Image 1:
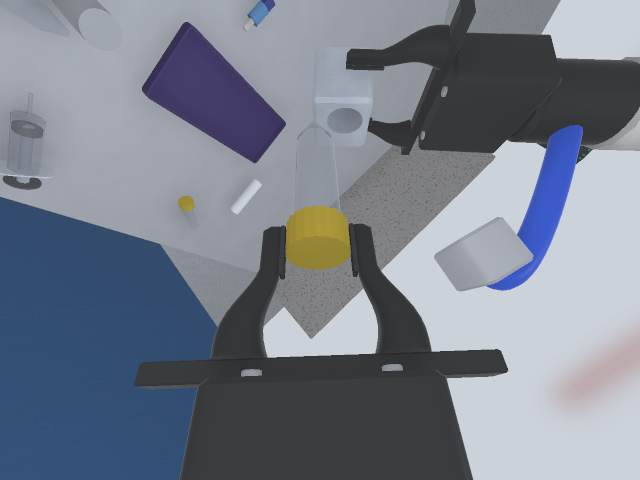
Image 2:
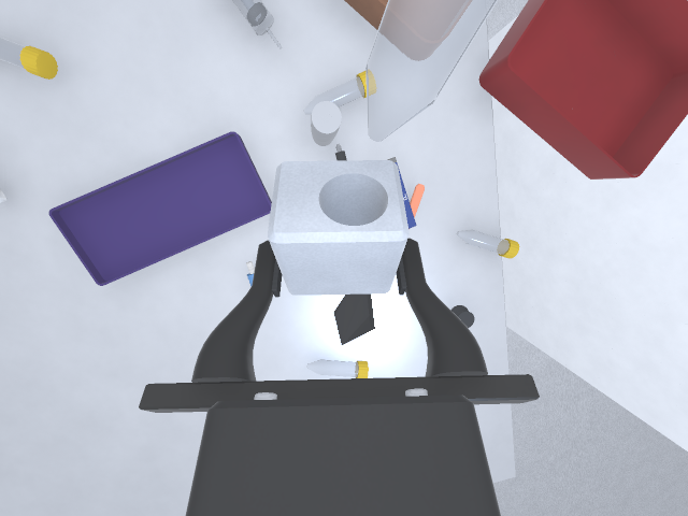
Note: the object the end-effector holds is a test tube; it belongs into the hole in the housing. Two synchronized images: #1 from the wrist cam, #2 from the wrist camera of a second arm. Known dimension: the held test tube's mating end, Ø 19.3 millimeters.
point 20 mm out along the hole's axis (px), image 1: (344, 151)
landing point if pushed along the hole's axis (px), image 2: (373, 158)

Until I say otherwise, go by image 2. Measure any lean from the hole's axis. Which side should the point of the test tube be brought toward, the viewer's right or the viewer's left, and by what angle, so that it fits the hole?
The viewer's right, 17°

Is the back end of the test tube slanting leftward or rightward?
It slants rightward.
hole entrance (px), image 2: (353, 198)

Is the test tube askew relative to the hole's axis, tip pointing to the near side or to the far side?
far side

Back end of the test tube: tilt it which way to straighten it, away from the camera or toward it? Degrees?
Away from the camera, 2°
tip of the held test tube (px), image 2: (375, 135)

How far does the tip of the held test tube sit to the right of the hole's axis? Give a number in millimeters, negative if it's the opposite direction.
5

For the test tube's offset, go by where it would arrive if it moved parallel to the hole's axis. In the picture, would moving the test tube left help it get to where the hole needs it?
Yes
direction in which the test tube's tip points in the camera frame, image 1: [-0.03, -0.83, 0.56]

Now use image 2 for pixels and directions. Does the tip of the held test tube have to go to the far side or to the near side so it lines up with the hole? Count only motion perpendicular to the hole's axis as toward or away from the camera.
near side
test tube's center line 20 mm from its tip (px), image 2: (407, 69)
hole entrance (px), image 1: (344, 121)
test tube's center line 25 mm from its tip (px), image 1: (314, 155)
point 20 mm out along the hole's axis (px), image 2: (356, 138)
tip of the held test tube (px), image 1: (313, 124)
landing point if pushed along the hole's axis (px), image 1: (314, 112)
